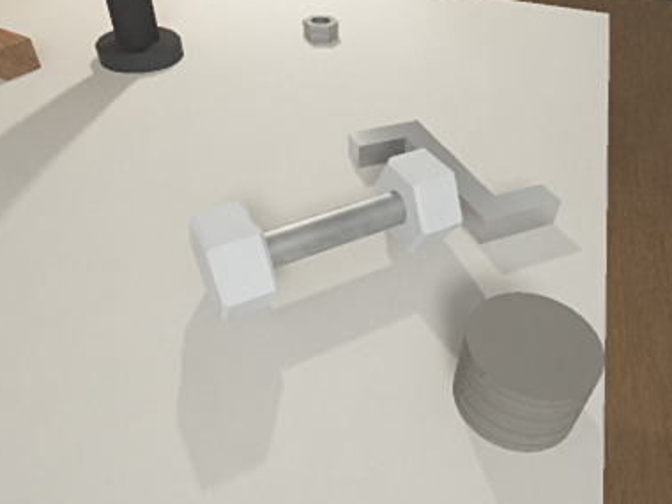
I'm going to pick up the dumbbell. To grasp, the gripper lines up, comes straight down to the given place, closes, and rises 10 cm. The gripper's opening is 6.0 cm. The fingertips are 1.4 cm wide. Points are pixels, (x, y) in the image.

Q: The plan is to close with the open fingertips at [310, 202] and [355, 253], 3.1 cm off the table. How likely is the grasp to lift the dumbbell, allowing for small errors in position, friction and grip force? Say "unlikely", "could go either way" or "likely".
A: could go either way
